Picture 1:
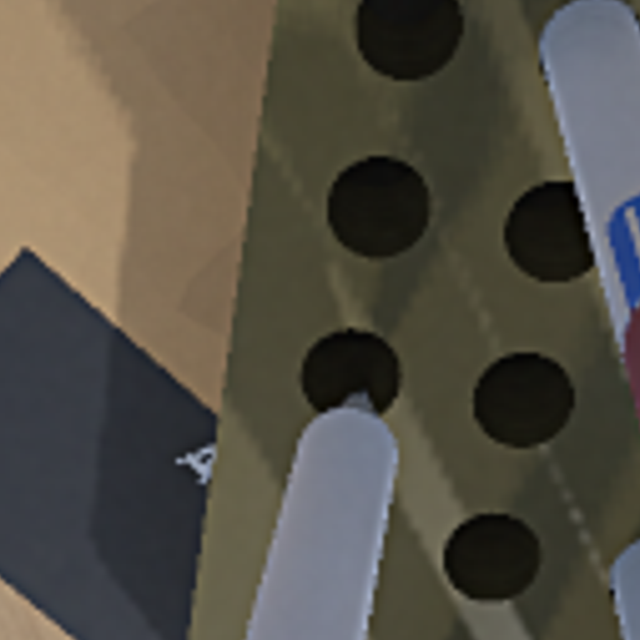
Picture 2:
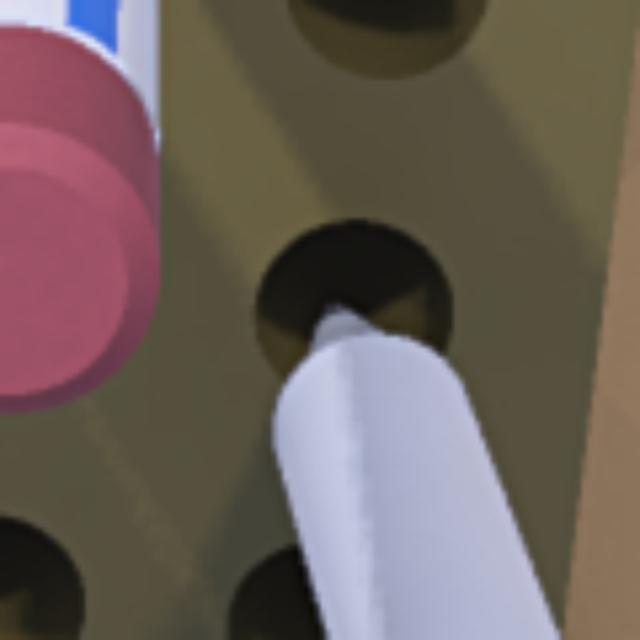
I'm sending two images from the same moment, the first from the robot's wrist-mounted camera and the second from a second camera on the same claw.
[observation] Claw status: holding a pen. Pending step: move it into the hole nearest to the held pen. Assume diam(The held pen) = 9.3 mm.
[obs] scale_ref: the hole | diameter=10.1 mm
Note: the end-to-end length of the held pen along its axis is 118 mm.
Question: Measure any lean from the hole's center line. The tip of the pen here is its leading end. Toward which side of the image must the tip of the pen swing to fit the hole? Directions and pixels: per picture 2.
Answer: Right

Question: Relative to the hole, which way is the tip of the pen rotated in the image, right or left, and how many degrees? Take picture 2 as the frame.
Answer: Left, 5 degrees

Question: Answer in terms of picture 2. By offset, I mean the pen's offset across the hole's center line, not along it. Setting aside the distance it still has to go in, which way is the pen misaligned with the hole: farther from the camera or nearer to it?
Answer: Nearer

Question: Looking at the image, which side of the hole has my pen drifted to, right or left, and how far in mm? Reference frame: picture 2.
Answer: Left, 1.0 mm

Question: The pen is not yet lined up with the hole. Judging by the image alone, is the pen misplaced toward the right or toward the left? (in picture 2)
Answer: Toward the left

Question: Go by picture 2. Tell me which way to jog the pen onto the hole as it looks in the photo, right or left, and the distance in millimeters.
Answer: Right, 1.0 millimeters
